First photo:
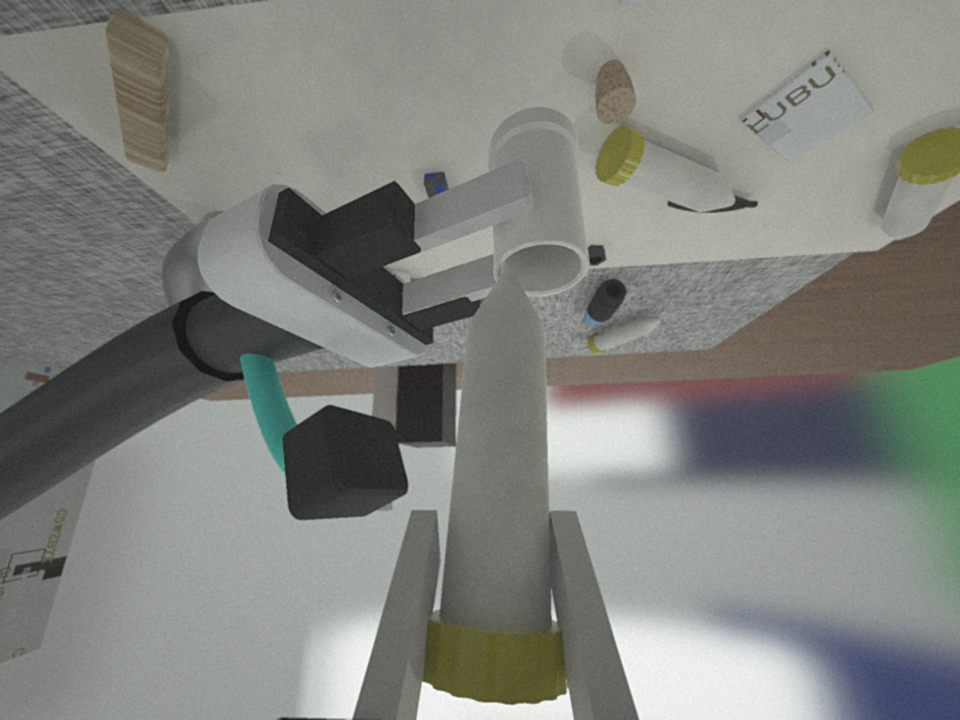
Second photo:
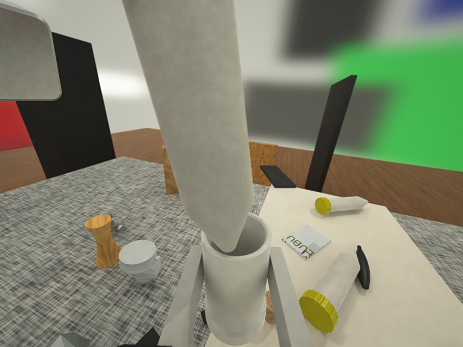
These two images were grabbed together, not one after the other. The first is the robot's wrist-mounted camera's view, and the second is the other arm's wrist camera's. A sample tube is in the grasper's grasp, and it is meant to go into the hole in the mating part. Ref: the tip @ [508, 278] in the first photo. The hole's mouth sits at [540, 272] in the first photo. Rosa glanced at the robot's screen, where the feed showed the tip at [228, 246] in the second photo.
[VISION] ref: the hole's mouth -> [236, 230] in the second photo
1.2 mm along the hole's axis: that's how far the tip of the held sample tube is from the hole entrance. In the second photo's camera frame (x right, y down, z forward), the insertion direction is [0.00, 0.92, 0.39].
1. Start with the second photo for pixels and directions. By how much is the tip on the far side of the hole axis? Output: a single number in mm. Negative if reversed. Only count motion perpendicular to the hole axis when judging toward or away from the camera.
-11.0
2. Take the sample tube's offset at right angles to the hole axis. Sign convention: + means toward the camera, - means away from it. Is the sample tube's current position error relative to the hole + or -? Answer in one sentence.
The error is +.
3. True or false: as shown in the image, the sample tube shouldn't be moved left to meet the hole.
True
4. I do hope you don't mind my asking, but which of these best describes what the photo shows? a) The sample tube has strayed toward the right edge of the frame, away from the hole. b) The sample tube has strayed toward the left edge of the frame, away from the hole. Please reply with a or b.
b
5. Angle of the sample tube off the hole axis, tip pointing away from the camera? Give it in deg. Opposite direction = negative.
0.0
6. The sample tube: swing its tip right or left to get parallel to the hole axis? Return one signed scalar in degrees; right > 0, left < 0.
-7.9
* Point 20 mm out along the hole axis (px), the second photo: [236, 192]
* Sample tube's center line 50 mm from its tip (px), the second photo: [203, 120]
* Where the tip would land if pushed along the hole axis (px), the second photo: [228, 248]
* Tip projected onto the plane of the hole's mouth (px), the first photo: [507, 275]
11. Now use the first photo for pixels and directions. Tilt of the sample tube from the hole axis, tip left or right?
Right
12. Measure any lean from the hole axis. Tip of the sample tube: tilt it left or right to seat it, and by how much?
Left by 2.5°
